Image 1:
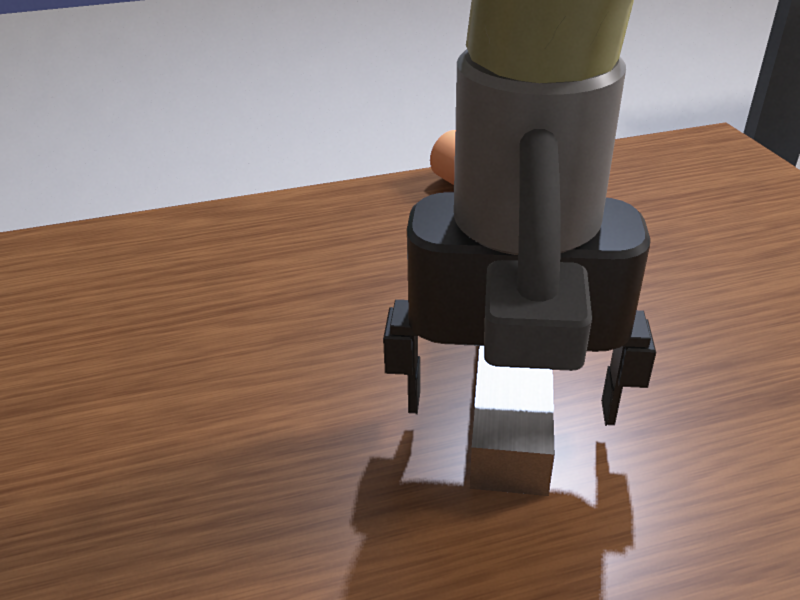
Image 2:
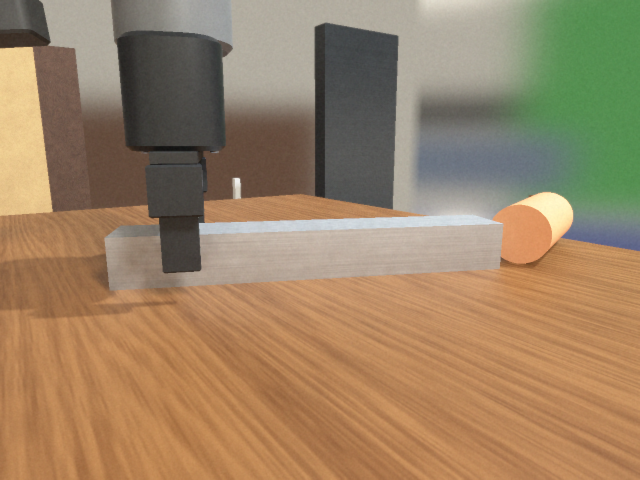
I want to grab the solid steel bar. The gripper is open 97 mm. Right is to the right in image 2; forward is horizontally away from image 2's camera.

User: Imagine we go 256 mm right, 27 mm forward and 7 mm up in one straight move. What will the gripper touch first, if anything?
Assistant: The rod
